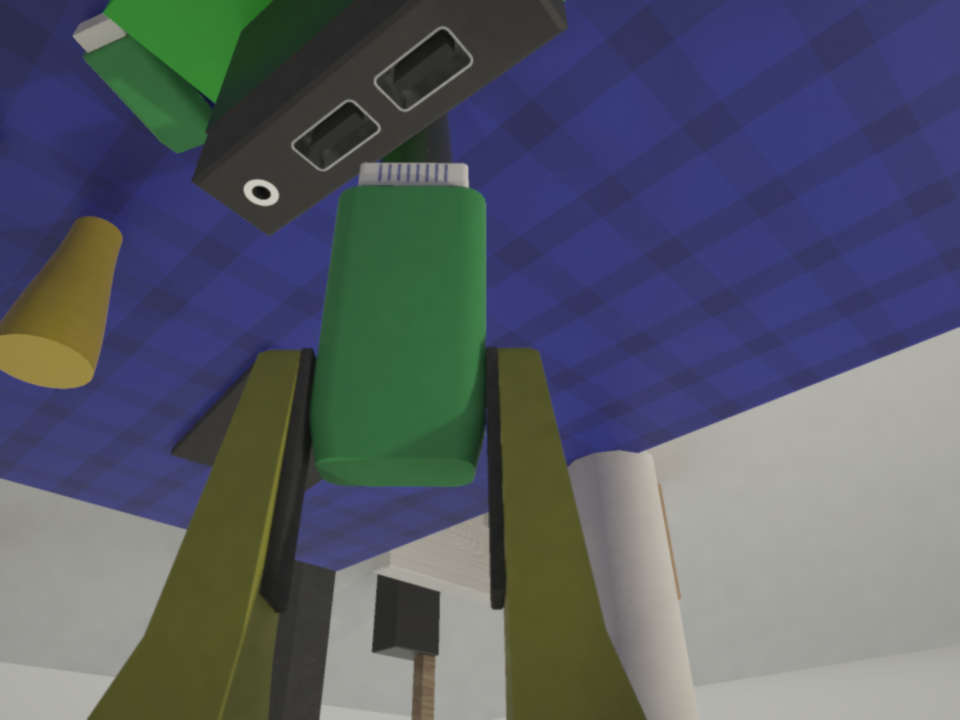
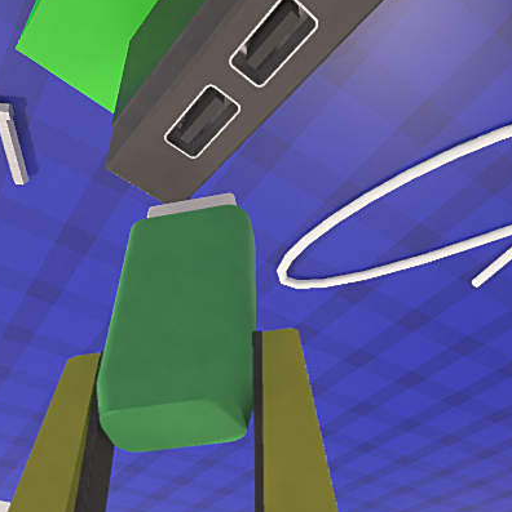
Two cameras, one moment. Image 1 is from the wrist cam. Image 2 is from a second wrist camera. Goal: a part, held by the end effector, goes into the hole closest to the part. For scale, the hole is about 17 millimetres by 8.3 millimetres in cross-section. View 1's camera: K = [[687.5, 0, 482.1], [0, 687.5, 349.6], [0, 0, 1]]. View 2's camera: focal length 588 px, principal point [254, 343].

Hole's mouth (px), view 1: [422, 71]
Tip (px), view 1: [415, 179]
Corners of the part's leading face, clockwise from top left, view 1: [359, 161], [468, 162], [468, 197], [366, 196]
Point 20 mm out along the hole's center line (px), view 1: [418, 140]
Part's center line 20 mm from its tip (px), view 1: [408, 284]
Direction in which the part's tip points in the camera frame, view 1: [0.00, -0.87, 0.49]
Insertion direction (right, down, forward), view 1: [-0.01, -0.81, 0.59]
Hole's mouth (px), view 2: [201, 123]
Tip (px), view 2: [195, 216]
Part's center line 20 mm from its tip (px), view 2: [188, 286]
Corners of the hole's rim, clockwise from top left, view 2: [210, 84], [240, 107], [194, 158], [164, 138]
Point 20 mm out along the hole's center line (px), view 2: [197, 182]
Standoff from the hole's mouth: 30 mm
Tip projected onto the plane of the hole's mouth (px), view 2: [201, 123]
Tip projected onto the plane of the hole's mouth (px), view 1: [422, 71]
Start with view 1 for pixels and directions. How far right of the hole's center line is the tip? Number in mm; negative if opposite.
0
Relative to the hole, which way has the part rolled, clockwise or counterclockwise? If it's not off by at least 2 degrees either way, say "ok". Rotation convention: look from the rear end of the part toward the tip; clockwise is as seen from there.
Clockwise
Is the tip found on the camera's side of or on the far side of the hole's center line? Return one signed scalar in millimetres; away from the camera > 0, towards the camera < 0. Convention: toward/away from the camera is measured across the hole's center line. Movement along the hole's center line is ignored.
0
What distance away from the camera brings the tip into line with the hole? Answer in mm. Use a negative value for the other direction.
0
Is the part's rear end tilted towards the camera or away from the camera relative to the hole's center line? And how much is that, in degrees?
7 degrees away
